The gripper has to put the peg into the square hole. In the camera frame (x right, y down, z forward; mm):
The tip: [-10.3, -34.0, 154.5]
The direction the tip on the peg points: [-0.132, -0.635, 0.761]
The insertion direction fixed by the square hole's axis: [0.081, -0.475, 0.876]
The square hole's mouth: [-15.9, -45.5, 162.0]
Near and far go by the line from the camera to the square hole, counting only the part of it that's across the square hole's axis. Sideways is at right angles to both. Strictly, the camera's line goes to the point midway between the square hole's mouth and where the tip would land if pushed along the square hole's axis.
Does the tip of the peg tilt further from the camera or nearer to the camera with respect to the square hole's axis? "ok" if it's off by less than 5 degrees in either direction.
ok

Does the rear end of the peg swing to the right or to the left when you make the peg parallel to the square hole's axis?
Left

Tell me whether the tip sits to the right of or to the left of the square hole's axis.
Right

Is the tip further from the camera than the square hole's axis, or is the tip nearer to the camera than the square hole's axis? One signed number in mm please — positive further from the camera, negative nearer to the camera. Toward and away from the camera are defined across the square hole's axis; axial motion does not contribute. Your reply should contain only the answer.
1.9
